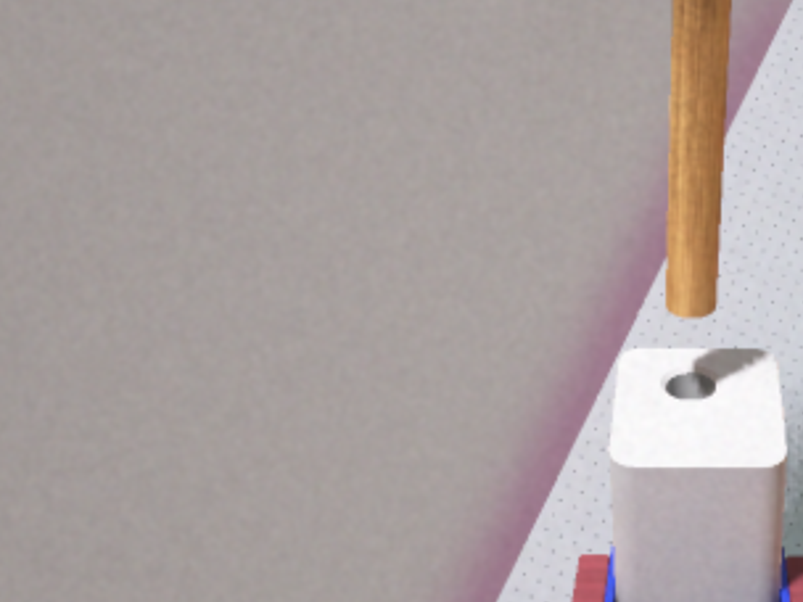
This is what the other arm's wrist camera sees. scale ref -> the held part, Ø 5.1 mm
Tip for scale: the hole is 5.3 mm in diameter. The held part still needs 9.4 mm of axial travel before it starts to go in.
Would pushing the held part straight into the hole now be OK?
Yes. It's lined up and straight, so push it straight in.
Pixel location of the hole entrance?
(690,382)
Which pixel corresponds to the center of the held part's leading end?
(690,304)
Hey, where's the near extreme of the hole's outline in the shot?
(690,397)
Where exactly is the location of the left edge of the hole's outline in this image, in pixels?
(665,382)
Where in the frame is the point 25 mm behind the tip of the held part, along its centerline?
(699,66)
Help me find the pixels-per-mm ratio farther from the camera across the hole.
5.5
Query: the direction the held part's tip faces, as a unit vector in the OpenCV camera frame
[-0.03, 0.86, 0.52]
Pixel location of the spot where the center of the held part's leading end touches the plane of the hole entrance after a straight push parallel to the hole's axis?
(690,382)
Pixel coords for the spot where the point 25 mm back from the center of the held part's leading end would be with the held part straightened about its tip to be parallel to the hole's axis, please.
(690,64)
